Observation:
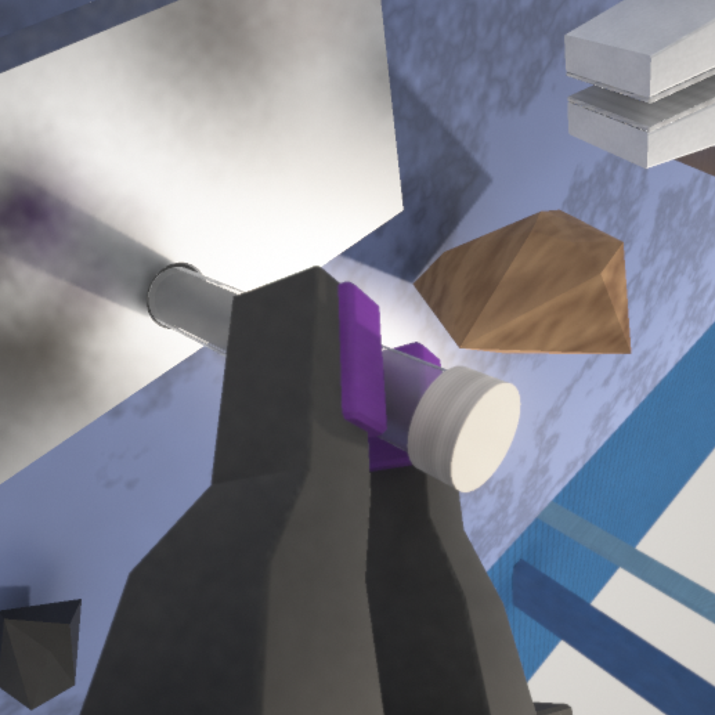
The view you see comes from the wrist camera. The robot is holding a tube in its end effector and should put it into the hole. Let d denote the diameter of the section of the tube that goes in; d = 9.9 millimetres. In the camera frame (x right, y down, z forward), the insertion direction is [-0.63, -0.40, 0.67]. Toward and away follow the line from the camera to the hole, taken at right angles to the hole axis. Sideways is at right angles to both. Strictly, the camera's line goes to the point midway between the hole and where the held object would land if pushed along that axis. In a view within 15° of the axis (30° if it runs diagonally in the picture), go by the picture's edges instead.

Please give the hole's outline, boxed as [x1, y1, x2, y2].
[148, 264, 205, 326]
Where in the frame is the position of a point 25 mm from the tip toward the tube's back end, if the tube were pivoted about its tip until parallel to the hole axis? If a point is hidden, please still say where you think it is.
(266, 350)
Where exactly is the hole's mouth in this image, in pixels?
(177, 296)
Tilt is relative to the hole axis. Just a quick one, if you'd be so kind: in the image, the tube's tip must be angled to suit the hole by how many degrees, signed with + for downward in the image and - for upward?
-4°
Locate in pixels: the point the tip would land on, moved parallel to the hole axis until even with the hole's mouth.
(170, 294)
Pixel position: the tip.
(172, 295)
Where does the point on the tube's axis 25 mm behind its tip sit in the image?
(270, 339)
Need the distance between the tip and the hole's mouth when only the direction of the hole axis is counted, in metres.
0.000
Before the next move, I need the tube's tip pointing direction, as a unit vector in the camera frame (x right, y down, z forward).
[-0.65, -0.34, 0.68]
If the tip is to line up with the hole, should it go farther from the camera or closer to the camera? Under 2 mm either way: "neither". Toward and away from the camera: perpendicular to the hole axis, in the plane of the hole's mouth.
neither
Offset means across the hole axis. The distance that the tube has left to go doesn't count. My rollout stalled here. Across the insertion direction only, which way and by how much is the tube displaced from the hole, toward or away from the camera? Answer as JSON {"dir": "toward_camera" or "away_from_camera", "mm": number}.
{"dir": "toward_camera", "mm": 1}
